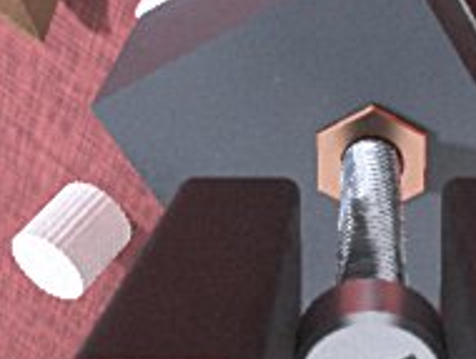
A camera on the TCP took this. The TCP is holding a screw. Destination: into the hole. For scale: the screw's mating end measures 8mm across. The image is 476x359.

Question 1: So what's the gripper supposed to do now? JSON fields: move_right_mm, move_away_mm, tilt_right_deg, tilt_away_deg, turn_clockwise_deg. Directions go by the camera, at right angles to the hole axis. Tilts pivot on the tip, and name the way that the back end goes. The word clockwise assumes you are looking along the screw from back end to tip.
{"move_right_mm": 0.2, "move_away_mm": 0.0, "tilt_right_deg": 0, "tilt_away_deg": 0, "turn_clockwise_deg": 0}
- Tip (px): [371, 164]
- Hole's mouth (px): [372, 164]
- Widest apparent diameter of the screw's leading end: 57 px
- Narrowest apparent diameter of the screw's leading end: 51 px
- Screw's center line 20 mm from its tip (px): [371, 243]
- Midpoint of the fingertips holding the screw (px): [371, 263]
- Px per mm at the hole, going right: 7.5
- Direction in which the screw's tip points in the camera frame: [0.00, -0.37, 0.93]

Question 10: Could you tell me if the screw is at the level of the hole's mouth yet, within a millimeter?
Yes
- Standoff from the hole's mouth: 0.2 mm
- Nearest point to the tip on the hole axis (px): [372, 164]
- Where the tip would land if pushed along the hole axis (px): [371, 164]
